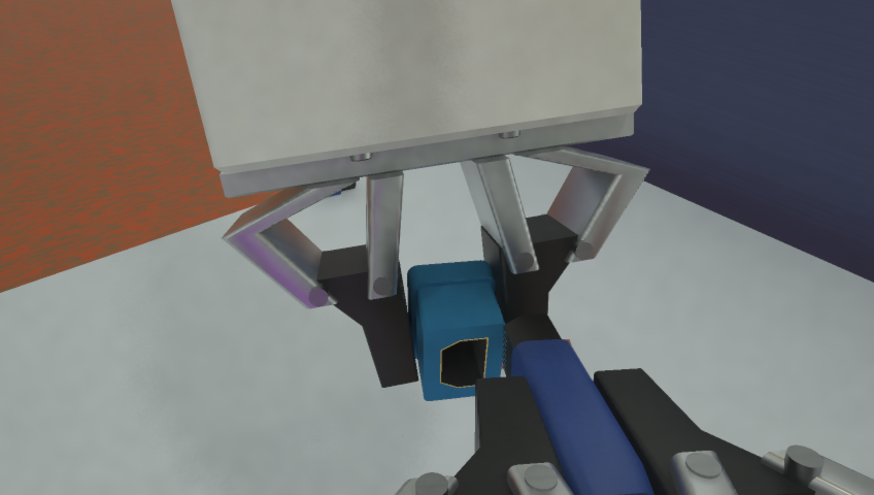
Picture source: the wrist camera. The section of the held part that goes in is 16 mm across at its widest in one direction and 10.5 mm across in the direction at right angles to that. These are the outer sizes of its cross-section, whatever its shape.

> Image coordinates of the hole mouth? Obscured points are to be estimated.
(463, 364)
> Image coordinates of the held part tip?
(523, 343)
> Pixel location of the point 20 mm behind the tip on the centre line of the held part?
(546, 393)
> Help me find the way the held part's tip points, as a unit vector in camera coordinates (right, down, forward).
[-0.08, -0.36, 0.93]
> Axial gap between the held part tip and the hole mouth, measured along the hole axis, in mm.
2.2 mm
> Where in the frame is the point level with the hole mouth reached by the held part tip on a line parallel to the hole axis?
(521, 337)
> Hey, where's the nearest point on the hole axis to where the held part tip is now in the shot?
(464, 370)
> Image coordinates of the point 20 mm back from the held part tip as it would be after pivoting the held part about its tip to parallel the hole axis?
(549, 410)
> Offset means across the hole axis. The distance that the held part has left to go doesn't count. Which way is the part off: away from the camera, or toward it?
toward
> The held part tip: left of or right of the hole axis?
right
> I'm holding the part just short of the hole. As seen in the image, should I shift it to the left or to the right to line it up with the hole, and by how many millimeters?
To the left, 15.9 mm
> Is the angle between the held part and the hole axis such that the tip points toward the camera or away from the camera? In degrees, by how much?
away, 15°
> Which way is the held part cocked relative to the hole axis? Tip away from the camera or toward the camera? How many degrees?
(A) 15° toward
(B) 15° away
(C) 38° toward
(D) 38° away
B
